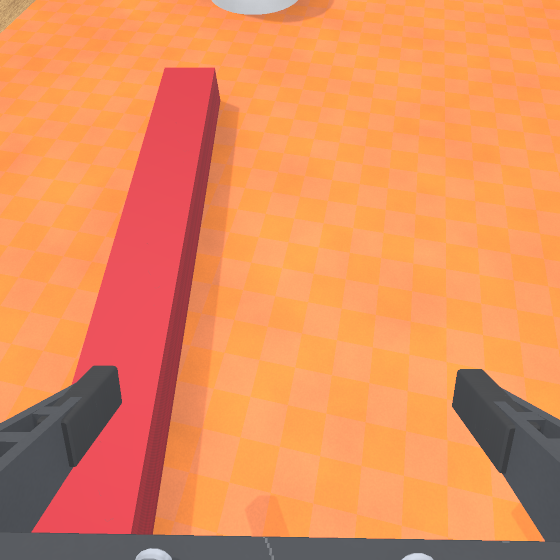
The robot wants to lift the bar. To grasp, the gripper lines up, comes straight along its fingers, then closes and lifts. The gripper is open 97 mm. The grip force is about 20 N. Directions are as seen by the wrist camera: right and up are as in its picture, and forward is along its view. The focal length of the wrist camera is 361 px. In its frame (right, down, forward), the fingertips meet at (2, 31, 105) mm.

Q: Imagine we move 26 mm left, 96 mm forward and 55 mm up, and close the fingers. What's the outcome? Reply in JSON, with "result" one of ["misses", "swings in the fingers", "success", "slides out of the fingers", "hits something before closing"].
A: {"result": "hits something before closing"}
